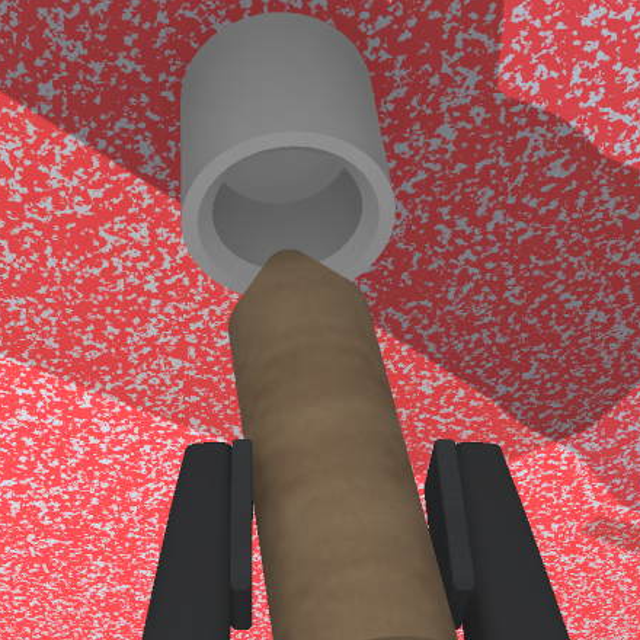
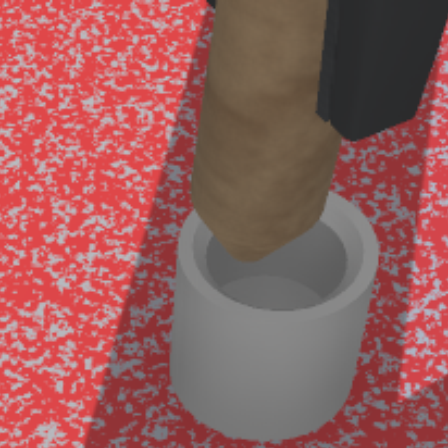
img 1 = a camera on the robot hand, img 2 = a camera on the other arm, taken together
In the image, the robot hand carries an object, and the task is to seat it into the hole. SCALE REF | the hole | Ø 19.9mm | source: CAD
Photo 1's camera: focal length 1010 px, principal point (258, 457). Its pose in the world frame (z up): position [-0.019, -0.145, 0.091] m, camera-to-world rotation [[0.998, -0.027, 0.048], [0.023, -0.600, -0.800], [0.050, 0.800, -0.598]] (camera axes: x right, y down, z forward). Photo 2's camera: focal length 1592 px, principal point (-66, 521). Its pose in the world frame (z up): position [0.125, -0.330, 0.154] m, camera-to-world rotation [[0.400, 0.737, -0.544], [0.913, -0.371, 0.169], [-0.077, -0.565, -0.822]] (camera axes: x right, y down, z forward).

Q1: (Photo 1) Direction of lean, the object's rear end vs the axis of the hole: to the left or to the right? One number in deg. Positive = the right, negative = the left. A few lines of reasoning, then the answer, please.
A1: Leading end at (286, 266)
50 mm back along its center line: (353, 590)
If it were straight, that would be at (319, 595)
The difference has a component of 35.0 px to the right
At about 9.62 px/mm, that's 35.0 / 9.62 = 3.6 mm
Its rear end leans asin(3.6 / 50) = 4° that way, so its leading end points to the left
Answer: 4
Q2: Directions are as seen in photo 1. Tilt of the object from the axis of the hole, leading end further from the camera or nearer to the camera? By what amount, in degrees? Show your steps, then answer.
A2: If it were straight, the object would be seen about 43° from end-on
It's seen about 43° from end-on
Its rear end leans 43 - 43 = 0°
Answer: 0°
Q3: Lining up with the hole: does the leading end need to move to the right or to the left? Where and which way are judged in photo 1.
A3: Right
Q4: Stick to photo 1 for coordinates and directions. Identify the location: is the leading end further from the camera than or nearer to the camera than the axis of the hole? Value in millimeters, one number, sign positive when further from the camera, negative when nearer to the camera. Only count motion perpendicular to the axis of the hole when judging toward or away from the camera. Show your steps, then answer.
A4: Photo 1: leading end at (286, 266), hole at (288, 223)
Photo 2: leading end at (247, 246), hole at (277, 247)
Let g be the gap along the axis, d the offset away from photo 1's camera, and s the offset to the right in photo 1
s ≈ -0.8 mm
In photo 1 it looks 5.5 mm out along the axis: 0.65 g + 0.76 d = 5.5
In photo 2 it looks -0.2 mm out along the axis: 0.7 g - 0.49 d - 0.52 s = -0.2
Solving: g = 2.6 mm, d = 5.0 mm
Answer: 5.0
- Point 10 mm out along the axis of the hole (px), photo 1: (293, 275)
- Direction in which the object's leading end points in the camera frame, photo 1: [-0.12, -0.79, 0.60]
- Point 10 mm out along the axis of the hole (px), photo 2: (284, 196)
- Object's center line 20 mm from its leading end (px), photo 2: (267, 143)
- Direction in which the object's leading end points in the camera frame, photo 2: [0.04, 0.51, 0.86]
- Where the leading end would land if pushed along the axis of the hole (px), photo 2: (245, 259)
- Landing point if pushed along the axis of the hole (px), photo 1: (285, 252)
